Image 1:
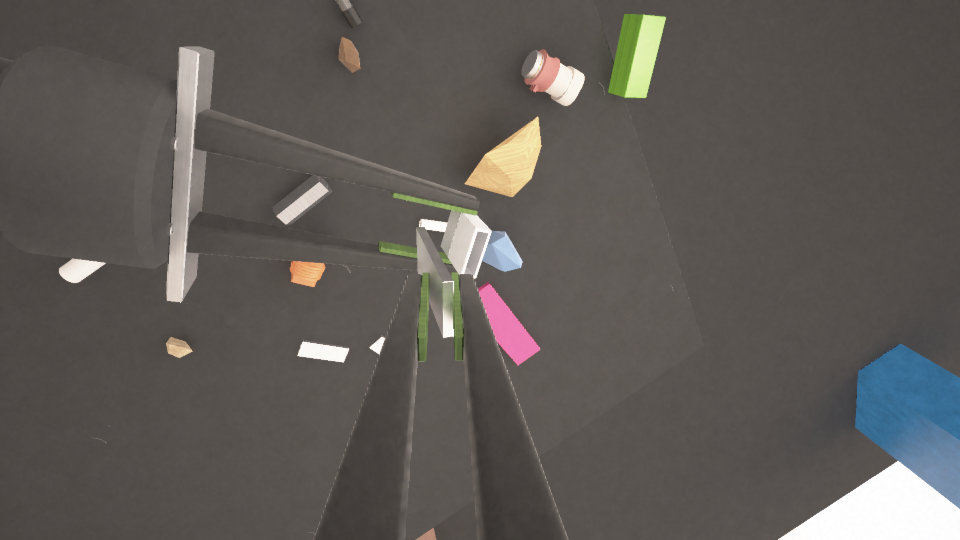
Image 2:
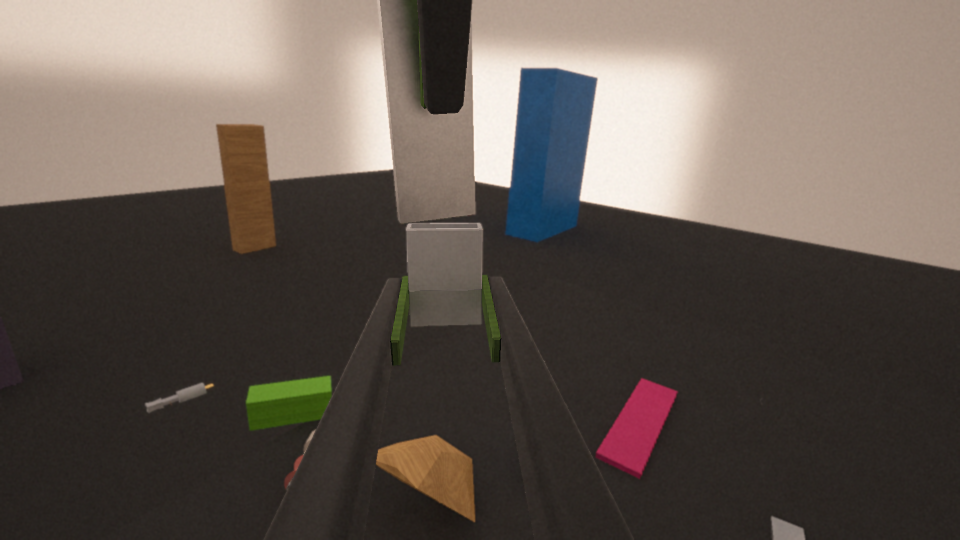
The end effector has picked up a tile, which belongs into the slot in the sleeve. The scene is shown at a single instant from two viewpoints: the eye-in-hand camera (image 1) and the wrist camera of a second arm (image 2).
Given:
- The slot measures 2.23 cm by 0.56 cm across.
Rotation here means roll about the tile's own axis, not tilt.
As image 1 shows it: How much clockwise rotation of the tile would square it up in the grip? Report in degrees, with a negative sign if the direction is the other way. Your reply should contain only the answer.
1
